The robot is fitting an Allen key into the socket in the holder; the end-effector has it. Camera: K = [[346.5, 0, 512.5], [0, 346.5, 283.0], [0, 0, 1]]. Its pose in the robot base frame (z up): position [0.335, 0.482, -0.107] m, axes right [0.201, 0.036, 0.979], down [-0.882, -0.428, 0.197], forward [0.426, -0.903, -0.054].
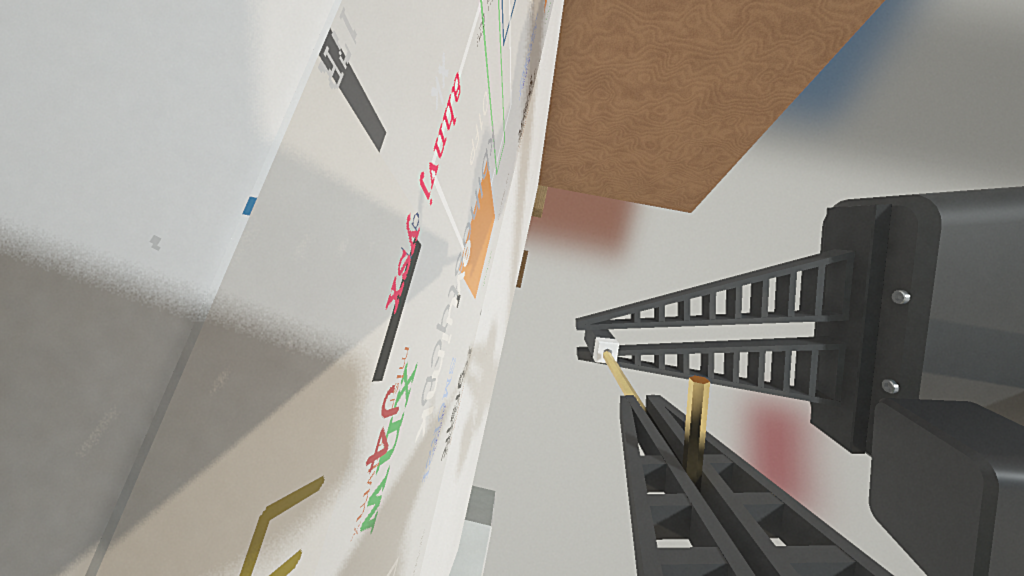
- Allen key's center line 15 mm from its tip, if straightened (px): [616, 371]
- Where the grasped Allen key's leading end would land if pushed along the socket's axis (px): [604, 352]
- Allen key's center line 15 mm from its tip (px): [617, 372]
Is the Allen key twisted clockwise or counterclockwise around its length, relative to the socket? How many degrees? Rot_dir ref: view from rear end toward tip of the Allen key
Can't tell exactly from this view: somewhere between 6 deg clockwise and 23 deg counterclockwise. A closer look or another angle would help.
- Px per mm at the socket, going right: 2.6
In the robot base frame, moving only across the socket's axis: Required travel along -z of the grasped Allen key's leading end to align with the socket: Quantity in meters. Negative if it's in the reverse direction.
-0.001
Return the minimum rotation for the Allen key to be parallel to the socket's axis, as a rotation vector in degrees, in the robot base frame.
[0, 0, -1]
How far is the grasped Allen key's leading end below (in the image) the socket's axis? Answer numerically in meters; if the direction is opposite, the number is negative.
0.000
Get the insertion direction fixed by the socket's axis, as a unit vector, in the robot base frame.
[0.58, -0.81, -0.06]
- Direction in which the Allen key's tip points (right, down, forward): [0.03, -0.19, 0.98]
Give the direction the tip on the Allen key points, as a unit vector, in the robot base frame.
[0.59, -0.80, -0.07]
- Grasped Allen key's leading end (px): [606, 354]
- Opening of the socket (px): [607, 353]
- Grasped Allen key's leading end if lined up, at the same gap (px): [609, 356]
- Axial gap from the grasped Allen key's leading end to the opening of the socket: 0.003 m
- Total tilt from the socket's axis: 1 deg
